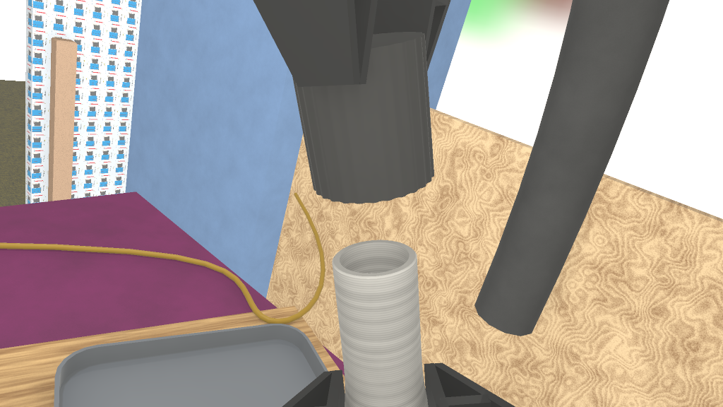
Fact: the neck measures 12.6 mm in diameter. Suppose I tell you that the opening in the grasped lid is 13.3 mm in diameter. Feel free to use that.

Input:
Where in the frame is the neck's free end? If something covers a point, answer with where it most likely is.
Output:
(374,256)
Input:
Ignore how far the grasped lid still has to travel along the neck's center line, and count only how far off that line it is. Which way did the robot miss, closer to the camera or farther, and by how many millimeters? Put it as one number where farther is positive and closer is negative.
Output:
+5.7 mm
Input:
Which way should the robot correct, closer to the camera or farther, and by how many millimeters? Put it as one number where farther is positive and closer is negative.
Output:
-5.7 mm
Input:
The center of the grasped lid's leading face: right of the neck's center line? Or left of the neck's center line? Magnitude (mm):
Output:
Right, 0.8 mm
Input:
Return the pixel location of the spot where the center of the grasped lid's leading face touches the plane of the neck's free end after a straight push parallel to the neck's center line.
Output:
(378,240)
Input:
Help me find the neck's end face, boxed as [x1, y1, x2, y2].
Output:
[332, 239, 416, 277]
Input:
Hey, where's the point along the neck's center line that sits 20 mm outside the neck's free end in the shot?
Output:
(363,121)
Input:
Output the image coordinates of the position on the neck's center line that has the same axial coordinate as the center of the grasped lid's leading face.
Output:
(368,189)
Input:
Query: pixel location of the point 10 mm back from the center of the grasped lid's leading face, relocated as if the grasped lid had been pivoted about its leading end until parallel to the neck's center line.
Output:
(368,111)
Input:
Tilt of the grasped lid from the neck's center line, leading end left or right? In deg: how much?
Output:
Right, 3 degrees
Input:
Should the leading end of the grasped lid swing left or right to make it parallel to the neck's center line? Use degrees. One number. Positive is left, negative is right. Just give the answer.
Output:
3
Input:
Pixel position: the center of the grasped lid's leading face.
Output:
(373,177)
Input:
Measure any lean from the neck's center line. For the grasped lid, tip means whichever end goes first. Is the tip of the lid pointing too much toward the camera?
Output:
No
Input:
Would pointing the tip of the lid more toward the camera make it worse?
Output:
No
